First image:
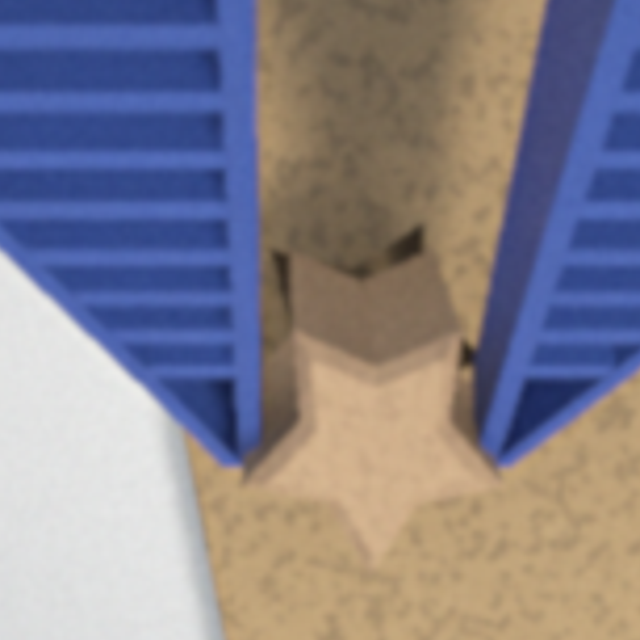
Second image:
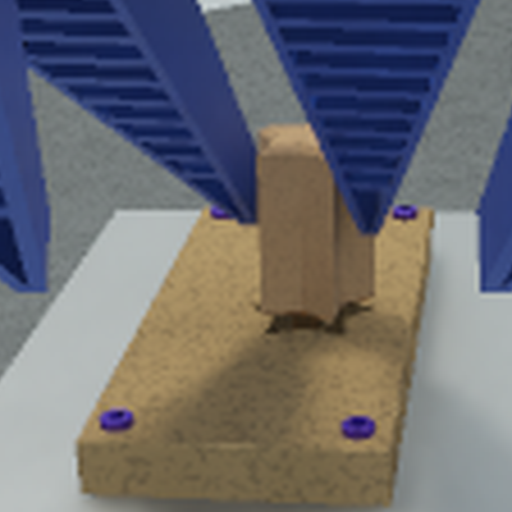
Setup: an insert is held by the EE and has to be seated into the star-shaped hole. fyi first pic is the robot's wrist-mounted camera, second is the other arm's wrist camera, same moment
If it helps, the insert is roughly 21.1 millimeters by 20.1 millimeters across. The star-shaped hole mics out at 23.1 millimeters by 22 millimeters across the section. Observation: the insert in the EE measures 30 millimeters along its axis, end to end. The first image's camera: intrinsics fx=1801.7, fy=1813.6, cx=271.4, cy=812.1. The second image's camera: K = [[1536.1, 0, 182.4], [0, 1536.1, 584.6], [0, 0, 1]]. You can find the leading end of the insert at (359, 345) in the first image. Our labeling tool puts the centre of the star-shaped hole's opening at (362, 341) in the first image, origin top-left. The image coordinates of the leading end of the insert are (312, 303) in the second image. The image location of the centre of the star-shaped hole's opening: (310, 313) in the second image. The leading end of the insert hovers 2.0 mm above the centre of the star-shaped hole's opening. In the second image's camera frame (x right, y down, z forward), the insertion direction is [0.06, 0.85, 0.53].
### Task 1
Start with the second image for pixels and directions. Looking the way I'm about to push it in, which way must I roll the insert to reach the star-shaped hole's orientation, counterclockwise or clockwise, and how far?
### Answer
Counterclockwise, 9.7°.

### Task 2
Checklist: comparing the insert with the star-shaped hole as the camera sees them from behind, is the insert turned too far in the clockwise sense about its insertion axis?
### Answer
Yes
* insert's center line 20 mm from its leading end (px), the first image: (368, 409)
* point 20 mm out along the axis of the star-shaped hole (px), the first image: (374, 407)
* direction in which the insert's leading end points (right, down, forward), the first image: [0.00, -0.49, 0.87]
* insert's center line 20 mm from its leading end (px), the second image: (311, 193)
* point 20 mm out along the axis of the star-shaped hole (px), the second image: (308, 204)
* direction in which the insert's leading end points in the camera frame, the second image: [0.06, 0.84, 0.54]
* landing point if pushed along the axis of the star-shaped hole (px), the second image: (312, 314)
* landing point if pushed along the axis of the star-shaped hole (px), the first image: (358, 339)

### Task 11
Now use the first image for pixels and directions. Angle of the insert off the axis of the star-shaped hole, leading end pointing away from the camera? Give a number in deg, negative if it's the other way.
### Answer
0.8
